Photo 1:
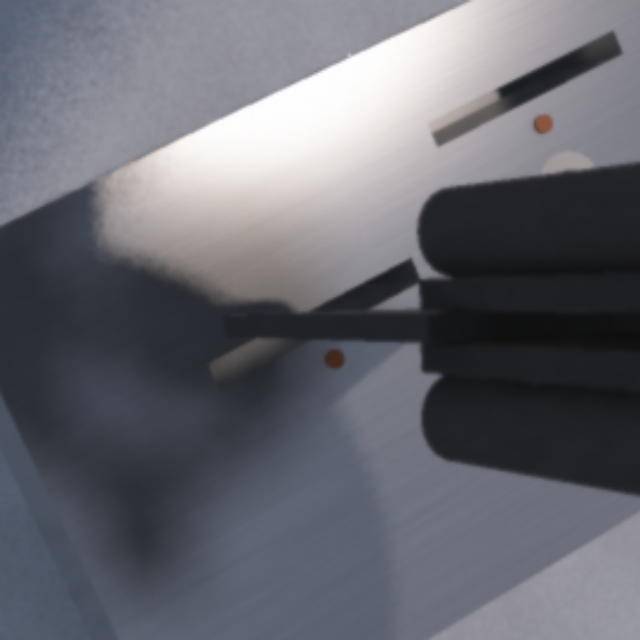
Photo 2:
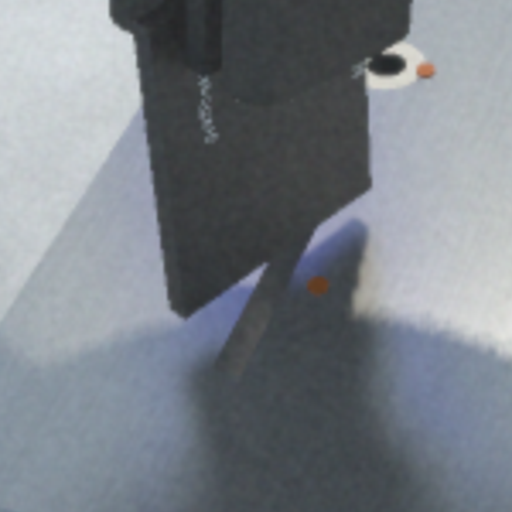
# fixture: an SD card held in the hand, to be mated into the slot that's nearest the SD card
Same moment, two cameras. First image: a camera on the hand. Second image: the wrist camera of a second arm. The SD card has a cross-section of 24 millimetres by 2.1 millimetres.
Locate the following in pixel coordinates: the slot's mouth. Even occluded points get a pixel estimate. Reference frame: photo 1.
(317, 321)
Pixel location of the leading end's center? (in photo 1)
(336, 321)
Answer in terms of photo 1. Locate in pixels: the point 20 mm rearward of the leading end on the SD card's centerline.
(466, 322)
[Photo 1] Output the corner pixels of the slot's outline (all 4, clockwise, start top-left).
(207, 363), (411, 257), (422, 281), (219, 389)
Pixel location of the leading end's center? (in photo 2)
(273, 248)
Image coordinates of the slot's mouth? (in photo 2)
(275, 277)
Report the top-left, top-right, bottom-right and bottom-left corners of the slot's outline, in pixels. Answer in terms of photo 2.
(307, 187), (334, 193), (240, 376), (211, 368)
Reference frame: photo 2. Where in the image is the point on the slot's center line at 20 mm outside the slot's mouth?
(256, 114)
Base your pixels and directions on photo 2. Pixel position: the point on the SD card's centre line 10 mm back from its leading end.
(266, 165)
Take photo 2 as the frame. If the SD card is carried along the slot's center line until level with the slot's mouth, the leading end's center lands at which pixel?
(276, 275)
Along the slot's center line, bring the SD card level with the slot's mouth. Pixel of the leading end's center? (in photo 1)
(318, 321)
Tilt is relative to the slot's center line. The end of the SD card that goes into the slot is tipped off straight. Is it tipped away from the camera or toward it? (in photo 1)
toward
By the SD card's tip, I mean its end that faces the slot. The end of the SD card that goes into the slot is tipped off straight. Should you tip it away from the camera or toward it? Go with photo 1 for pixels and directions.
away
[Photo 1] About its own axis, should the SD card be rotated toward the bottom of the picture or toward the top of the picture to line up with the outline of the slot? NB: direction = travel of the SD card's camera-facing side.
Down
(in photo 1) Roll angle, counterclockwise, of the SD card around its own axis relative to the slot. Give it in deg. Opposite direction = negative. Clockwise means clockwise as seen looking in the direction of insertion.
-24.2
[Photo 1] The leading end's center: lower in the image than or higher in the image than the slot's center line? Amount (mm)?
0.1 mm higher
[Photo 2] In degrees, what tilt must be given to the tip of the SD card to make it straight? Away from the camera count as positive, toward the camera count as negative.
+2.1°
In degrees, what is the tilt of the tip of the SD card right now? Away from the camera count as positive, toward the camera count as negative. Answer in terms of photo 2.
-2.1°
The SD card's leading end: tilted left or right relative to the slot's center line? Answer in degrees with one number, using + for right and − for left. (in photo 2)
-1.3
